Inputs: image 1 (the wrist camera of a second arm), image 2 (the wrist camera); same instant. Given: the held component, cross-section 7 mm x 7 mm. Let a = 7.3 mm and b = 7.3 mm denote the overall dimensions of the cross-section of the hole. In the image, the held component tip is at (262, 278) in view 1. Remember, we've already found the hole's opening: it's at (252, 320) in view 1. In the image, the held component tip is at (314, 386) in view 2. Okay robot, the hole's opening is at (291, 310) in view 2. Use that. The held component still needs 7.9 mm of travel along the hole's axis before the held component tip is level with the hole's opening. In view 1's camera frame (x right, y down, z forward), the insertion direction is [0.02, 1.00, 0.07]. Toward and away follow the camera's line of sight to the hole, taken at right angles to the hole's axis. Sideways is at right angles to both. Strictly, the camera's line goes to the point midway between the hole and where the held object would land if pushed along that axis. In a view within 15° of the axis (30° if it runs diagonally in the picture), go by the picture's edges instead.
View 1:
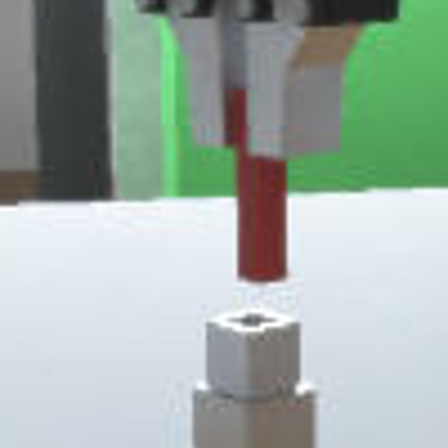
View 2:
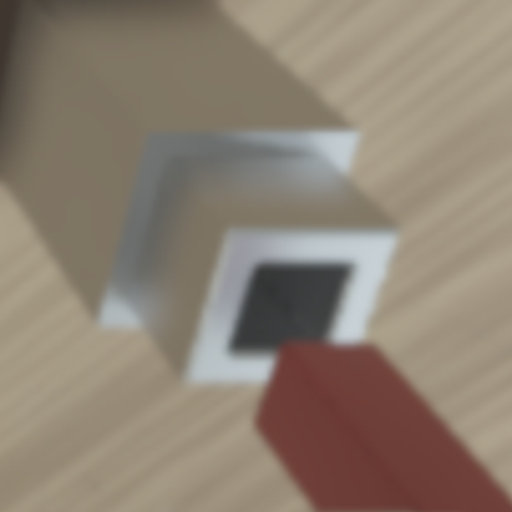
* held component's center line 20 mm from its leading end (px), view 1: (261, 173)
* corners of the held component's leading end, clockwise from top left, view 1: (236, 278), (265, 272), (289, 279), (259, 285)
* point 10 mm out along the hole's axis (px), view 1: (251, 268)
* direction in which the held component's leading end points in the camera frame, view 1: [0.01, 1.00, 0.08]
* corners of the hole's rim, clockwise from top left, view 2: (256, 264), (356, 264), (324, 354), (228, 354)
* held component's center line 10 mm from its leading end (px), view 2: (376, 464)
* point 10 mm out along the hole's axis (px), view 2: (350, 379)
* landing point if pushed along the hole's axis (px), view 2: (269, 332)
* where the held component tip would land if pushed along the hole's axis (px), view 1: (263, 319)

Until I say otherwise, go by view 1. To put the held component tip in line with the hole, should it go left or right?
left

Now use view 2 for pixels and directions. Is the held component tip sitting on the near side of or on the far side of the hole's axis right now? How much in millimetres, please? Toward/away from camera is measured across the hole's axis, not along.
0 mm

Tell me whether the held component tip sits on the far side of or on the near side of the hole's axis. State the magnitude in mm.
0 mm
